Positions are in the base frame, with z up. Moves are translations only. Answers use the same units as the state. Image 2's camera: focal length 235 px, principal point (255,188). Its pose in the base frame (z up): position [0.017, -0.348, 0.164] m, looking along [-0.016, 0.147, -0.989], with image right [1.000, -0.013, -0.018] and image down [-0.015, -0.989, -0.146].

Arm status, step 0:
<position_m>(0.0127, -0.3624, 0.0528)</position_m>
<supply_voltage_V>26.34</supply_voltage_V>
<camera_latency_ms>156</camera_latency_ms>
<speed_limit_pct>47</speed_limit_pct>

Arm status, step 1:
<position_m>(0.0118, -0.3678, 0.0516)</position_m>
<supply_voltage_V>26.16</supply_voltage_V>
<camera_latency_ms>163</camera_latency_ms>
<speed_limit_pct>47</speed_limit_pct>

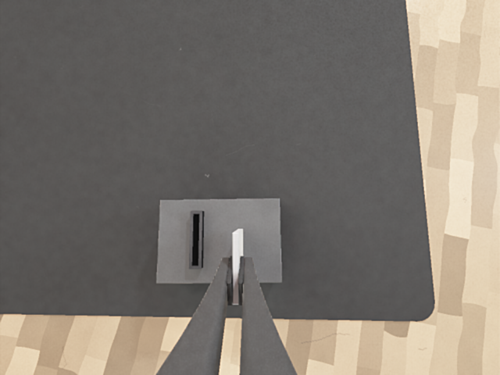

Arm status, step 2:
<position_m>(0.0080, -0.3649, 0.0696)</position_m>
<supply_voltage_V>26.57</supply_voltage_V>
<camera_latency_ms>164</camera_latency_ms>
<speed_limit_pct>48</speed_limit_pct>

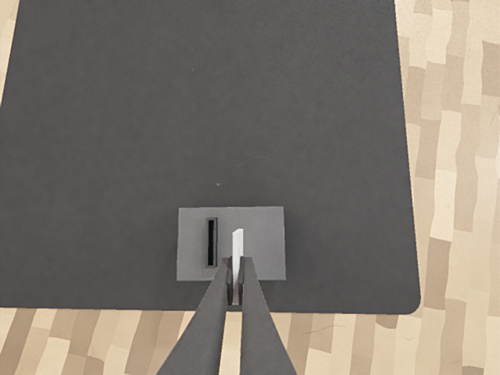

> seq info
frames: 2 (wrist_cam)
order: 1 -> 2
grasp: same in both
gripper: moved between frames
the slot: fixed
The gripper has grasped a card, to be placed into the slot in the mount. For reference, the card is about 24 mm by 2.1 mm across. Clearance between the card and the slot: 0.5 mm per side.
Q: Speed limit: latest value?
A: 48%
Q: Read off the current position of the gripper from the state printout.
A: (0.0080, -0.3649, 0.0696)
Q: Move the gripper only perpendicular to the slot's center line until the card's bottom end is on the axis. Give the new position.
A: (-0.0103, -0.3607, 0.0696)
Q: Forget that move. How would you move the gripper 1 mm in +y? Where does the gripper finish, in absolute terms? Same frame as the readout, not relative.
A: (0.0080, -0.3639, 0.0696)
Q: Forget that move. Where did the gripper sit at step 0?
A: (0.0127, -0.3624, 0.0528)
